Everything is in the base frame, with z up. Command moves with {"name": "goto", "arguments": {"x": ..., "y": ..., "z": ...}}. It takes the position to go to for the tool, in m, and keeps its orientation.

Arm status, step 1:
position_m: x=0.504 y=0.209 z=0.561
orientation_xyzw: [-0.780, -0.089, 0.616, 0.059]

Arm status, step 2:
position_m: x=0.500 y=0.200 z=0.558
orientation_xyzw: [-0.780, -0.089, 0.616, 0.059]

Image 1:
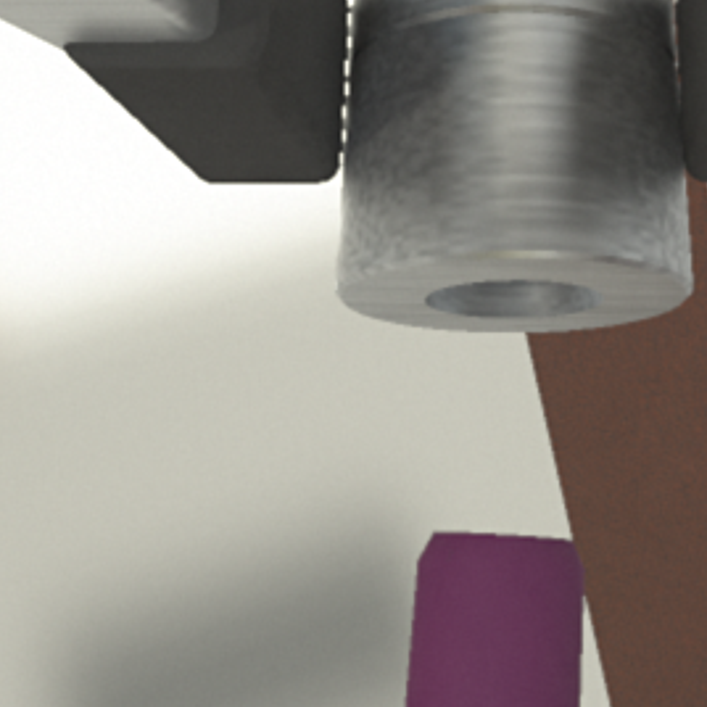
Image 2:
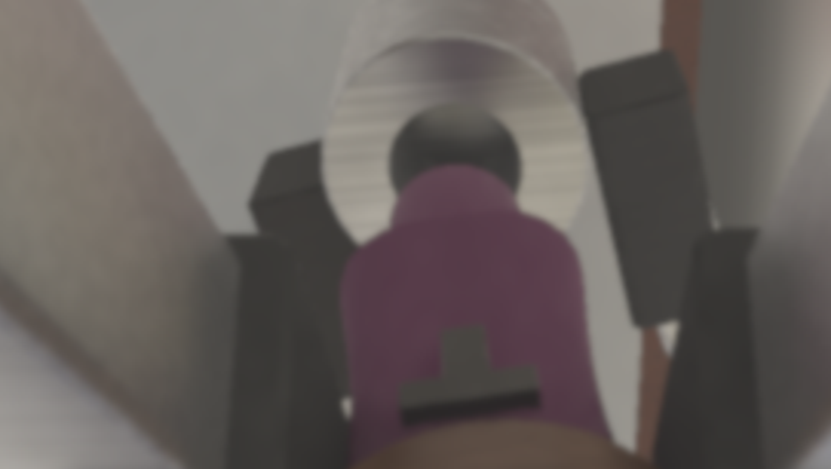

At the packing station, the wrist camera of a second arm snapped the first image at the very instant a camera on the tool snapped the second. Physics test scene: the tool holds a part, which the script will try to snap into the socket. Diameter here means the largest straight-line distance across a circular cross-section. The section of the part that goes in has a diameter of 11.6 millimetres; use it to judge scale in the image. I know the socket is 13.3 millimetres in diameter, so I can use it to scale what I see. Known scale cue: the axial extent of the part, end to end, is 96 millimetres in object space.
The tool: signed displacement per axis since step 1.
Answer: x=-0.004 y=-0.009 z=-0.003
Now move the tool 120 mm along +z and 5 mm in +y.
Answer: {"name": "goto", "arguments": {"x": 0.500, "y": 0.205, "z": 0.678}}
